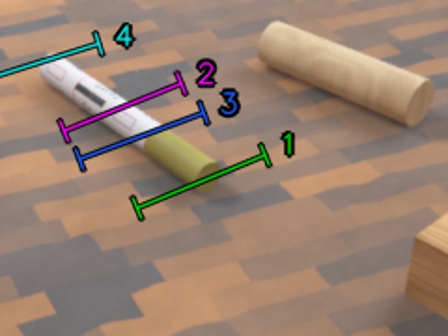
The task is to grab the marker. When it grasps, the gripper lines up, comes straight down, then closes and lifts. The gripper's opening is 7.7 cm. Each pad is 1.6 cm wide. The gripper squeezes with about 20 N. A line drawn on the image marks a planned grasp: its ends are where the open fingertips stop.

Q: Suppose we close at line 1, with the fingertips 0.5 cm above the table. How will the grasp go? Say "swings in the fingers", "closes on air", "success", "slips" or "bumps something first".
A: success
